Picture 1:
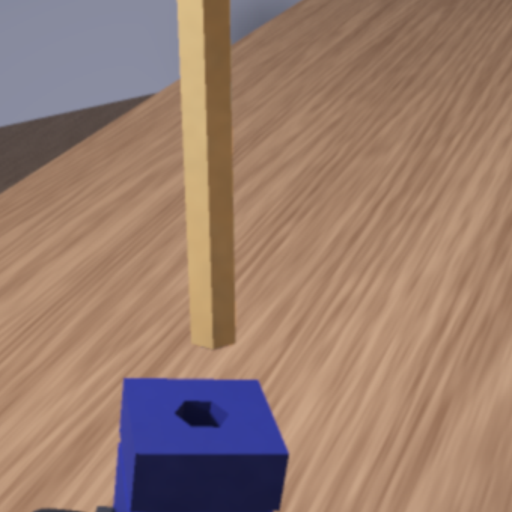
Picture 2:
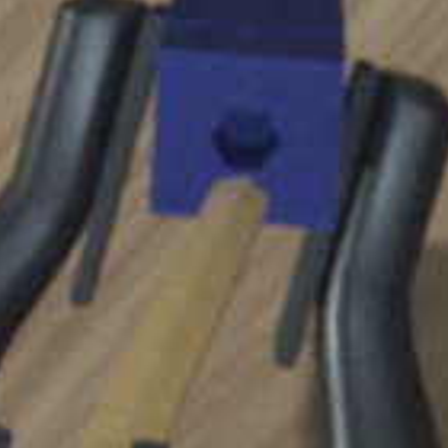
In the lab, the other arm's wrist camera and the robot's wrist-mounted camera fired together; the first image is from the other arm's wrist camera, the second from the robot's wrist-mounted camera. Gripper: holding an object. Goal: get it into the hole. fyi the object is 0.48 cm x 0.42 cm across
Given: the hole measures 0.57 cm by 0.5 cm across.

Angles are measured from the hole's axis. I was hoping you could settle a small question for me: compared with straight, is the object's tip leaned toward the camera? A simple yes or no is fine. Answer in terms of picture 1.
No
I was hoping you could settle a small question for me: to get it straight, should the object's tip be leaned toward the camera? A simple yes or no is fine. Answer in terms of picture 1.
Yes
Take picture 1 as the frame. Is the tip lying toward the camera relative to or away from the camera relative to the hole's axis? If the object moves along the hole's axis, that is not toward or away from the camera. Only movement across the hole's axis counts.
toward
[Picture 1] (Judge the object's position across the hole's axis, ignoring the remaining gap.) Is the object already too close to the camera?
Yes
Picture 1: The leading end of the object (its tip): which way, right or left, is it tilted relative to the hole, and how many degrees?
Right, 8°
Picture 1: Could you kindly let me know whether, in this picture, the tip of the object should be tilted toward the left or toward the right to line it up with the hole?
The tip should be tilted toward the left.
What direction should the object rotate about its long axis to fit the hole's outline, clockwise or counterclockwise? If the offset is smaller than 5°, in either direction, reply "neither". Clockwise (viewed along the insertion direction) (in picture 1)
clockwise
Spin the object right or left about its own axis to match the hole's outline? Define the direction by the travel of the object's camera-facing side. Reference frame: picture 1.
left
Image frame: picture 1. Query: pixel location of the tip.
[213, 339]
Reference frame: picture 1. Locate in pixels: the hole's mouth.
[201, 413]
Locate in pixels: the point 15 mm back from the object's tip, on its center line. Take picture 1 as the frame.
[209, 192]
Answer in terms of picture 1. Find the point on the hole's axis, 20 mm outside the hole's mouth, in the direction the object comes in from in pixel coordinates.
[224, 230]
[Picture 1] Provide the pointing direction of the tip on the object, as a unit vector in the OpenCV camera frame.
[0.05, 0.90, 0.43]
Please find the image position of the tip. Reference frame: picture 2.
[239, 203]
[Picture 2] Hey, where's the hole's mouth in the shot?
[246, 140]
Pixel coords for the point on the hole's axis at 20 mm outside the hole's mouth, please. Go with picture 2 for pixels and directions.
[236, 237]
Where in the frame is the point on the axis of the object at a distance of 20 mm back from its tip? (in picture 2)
[186, 314]
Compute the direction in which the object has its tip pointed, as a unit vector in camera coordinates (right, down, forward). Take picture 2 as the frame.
[0.27, -0.25, 0.93]
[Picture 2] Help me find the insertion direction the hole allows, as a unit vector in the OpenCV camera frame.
[0.14, -0.26, 0.96]
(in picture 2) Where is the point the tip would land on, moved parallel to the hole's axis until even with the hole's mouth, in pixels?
[243, 159]
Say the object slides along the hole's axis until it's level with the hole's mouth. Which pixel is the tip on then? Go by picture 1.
[203, 422]
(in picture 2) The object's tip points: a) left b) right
b
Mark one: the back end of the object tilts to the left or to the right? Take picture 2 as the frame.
left
